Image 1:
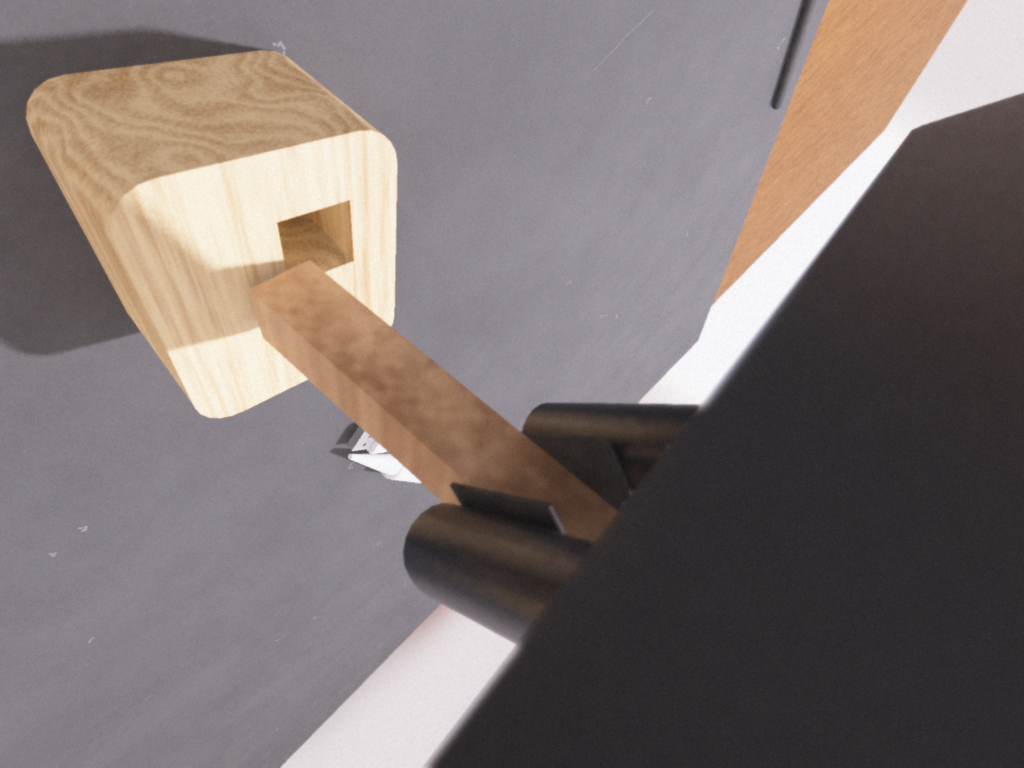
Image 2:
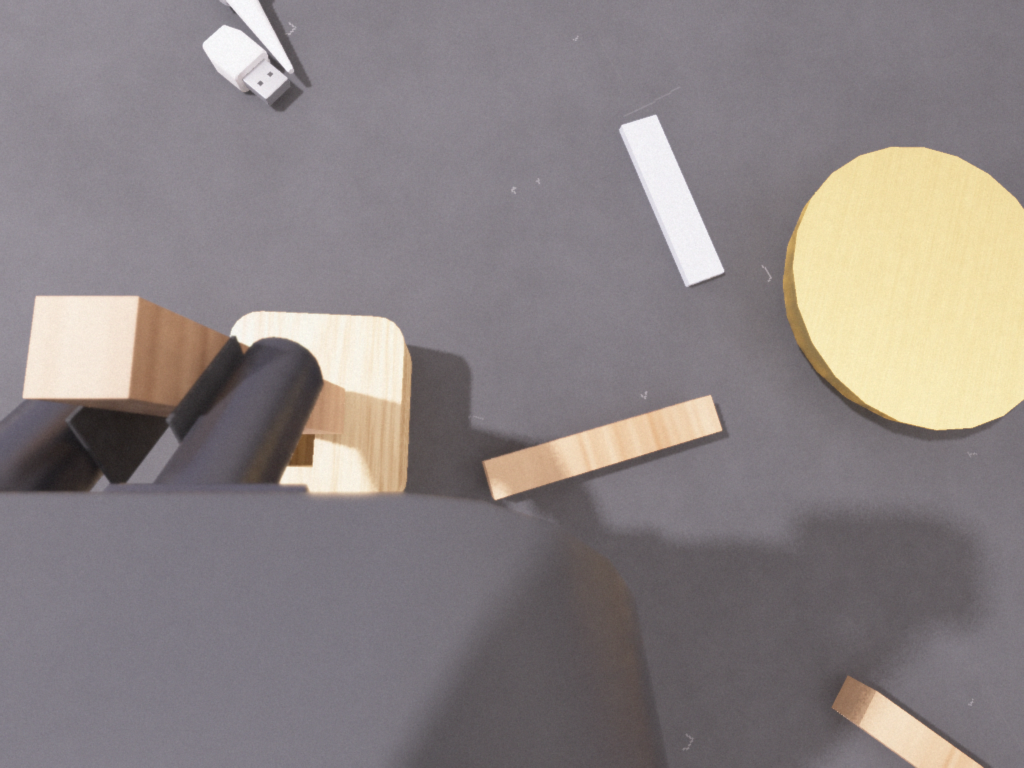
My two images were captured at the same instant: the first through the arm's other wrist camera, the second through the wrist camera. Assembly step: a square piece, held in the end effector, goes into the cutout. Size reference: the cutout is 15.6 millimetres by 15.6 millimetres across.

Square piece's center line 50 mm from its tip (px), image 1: (463, 452)
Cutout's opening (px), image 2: (287, 440)
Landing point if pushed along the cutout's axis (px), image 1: (280, 293)
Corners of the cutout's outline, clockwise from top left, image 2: (262, 414), (316, 415), (312, 467), (258, 466)
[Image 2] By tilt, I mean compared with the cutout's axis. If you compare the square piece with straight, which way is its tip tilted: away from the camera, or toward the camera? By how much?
Toward the camera, 6 degrees
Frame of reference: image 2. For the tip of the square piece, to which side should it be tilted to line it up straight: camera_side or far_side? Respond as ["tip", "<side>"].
["tip", "far_side"]
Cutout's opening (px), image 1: (318, 243)
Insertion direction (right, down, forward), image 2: [-0.11, 0.13, 0.99]
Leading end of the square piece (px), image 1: (285, 299)
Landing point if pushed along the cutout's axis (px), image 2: (323, 411)
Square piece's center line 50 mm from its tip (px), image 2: (233, 387)
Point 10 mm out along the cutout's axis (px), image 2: (276, 439)
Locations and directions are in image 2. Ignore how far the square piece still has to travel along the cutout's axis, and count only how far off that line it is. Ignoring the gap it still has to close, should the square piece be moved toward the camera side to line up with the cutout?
No
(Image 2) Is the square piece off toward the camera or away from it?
toward
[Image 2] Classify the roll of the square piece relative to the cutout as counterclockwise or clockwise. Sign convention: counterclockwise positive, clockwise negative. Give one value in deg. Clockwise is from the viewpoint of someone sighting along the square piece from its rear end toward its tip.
1
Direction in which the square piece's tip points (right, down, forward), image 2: [0.00, 0.14, 0.99]
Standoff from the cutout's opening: 2.0 mm
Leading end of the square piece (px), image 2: (321, 411)
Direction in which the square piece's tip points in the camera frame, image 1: [-0.75, -0.60, 0.27]
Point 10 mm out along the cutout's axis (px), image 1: (347, 271)
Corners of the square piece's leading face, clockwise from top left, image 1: (248, 289), (309, 259), (317, 307), (262, 337)
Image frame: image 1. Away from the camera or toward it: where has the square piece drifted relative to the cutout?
Away from it
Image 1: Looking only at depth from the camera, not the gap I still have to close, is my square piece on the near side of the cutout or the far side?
It's on the far side.
